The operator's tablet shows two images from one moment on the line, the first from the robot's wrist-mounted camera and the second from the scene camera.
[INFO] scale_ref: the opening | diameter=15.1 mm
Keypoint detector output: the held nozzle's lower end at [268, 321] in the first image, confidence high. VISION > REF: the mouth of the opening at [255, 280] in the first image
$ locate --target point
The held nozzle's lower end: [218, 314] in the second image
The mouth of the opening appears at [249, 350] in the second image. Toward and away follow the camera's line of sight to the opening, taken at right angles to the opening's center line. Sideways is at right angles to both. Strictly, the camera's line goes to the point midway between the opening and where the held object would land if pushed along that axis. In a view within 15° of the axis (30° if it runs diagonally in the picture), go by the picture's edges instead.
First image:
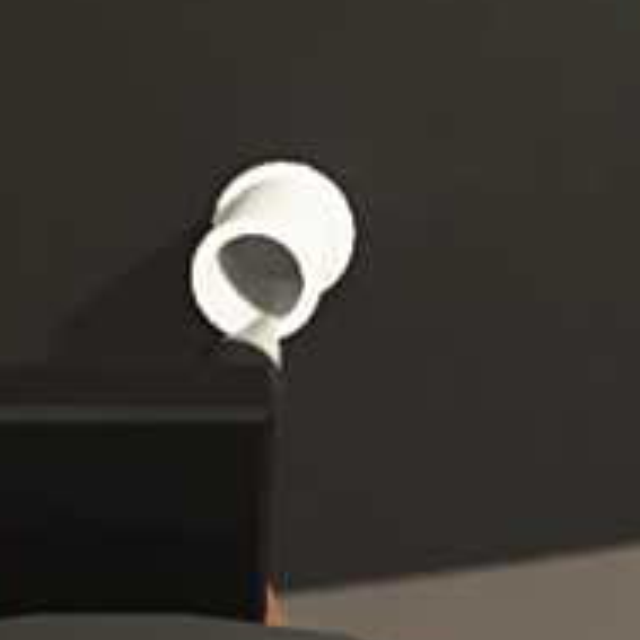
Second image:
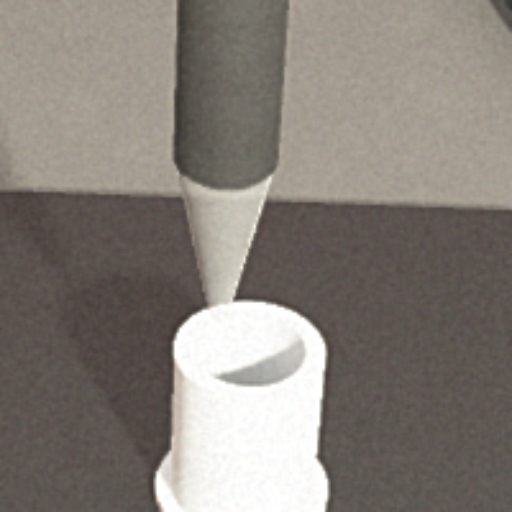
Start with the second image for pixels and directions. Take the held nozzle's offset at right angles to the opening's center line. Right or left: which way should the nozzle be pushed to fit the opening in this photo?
It should be pushed to the right.
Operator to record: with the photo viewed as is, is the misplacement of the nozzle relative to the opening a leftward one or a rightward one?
Leftward
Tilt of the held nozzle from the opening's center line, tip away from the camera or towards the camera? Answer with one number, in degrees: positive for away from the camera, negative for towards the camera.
0
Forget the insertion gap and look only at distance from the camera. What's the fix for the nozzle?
Move it away from the camera.
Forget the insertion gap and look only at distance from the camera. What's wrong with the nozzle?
Too close to the camera.
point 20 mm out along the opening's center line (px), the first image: [229, 325]
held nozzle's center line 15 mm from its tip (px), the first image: [249, 358]
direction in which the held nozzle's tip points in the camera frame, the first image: [0.24, -0.33, 0.91]
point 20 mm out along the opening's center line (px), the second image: [257, 227]
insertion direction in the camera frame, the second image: [-0.03, 0.69, 0.72]
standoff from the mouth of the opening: 7.7 mm
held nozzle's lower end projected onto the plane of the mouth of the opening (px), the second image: [216, 360]
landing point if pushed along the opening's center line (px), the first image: [277, 304]
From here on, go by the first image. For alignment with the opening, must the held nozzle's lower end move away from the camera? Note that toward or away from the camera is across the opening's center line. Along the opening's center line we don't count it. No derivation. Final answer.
no
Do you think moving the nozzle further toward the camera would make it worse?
No
